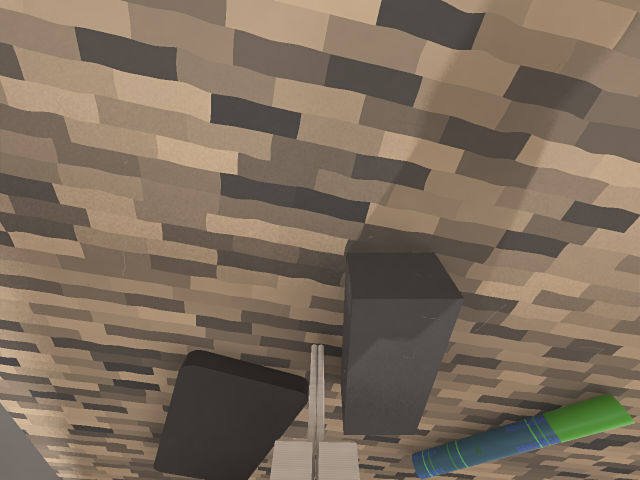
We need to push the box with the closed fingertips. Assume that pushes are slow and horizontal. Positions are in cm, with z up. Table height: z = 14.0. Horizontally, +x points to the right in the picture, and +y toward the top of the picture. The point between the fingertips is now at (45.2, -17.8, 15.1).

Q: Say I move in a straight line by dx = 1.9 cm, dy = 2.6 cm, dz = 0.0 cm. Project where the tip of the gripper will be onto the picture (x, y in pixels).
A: (359, 317)

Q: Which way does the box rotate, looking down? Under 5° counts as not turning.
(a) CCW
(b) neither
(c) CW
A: c

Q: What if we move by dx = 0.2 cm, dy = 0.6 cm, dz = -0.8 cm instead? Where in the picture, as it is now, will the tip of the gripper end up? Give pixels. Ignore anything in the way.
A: (322, 333)
